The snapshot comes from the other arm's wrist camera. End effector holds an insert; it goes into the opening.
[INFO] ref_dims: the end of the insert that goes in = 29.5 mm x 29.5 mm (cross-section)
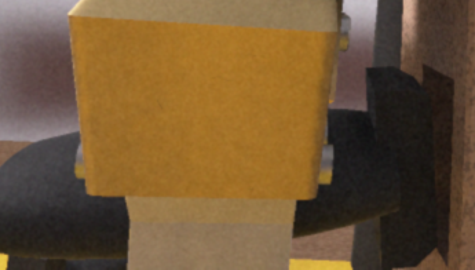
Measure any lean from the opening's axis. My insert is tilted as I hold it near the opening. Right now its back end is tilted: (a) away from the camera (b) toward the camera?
a

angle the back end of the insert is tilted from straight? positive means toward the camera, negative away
-3°

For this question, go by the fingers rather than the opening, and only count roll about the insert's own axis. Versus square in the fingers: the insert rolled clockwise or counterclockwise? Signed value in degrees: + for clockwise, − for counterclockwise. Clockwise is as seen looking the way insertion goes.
0

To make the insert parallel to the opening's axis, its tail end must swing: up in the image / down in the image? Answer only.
up

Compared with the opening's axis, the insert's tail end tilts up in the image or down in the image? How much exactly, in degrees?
4° down

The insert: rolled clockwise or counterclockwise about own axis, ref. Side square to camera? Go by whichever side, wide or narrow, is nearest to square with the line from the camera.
clockwise

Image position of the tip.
[424, 153]

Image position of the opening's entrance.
[433, 153]

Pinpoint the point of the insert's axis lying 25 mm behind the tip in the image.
[290, 165]

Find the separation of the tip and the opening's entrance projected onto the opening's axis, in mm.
1.8

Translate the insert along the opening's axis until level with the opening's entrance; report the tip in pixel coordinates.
[434, 153]

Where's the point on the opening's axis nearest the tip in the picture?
[424, 153]

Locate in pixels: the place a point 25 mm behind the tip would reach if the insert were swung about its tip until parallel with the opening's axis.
[290, 154]

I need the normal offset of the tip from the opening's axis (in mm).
0.1
